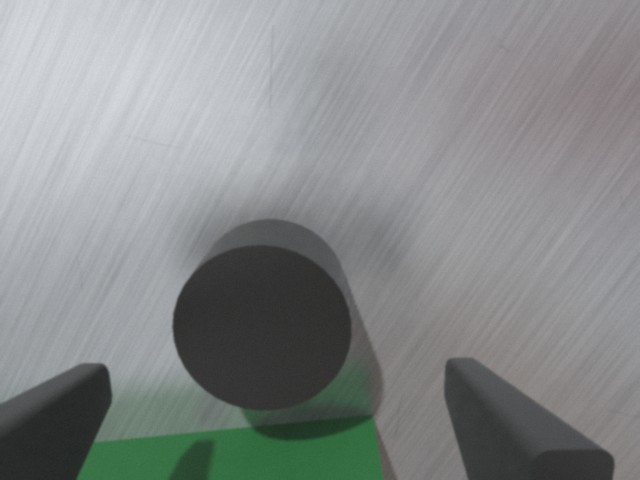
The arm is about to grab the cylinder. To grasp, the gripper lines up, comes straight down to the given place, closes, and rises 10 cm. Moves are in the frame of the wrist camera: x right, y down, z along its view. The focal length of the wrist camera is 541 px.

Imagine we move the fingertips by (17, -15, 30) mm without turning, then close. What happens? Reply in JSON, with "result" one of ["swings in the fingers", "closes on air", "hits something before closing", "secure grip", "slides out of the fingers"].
{"result": "hits something before closing"}

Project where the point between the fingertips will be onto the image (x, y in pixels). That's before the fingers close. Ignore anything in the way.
(348, 296)

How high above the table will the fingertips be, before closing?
10 mm
